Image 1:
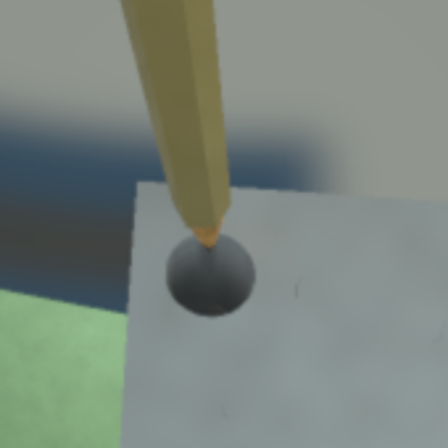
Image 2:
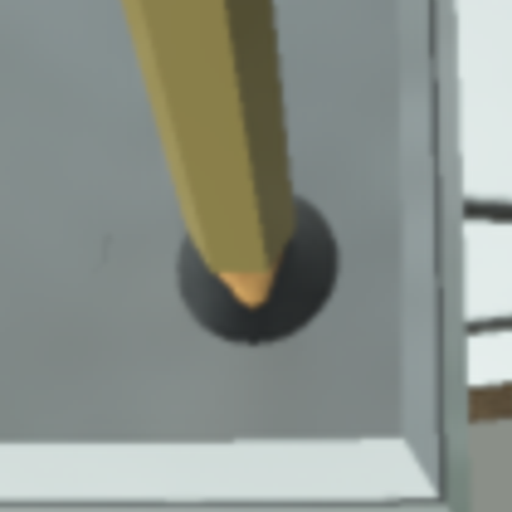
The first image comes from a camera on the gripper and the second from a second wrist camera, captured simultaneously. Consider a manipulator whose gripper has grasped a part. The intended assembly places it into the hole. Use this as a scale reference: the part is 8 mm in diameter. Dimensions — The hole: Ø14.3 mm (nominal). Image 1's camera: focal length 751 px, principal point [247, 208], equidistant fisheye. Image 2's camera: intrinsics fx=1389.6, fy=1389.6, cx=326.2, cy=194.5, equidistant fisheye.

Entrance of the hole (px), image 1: [210, 273]
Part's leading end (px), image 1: [210, 250]
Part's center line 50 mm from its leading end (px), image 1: [179, 77]
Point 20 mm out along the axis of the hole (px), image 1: [222, 221]
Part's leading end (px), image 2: [256, 307]
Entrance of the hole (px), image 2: [256, 264]
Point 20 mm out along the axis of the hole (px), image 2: [200, 182]
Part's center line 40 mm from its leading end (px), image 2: [214, 91]
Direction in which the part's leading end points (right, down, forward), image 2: [0.02, 0.39, 0.92]
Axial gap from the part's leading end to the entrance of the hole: 0.000 m
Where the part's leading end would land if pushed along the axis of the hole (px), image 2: [257, 308]
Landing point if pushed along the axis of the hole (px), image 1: [210, 250]
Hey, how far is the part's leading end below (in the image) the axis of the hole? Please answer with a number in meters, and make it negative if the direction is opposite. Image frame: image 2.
0.004
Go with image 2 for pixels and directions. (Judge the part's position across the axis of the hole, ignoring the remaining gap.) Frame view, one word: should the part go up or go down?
up
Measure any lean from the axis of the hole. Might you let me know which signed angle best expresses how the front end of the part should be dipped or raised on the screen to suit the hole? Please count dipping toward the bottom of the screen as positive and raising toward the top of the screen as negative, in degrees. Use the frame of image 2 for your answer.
-3°
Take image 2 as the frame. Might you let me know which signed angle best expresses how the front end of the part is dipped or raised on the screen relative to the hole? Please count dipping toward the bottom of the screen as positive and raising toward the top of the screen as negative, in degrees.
+3°
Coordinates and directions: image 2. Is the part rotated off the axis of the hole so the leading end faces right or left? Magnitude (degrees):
Left, 8°
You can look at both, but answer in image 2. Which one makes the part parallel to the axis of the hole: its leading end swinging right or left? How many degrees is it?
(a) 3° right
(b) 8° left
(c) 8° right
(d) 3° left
c
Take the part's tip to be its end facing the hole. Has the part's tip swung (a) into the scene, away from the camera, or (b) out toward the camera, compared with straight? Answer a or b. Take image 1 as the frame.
a
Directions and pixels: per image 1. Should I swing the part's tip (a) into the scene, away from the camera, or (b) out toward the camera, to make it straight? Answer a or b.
b
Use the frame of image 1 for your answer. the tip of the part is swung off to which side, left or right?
right
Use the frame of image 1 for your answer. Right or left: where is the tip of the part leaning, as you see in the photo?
right
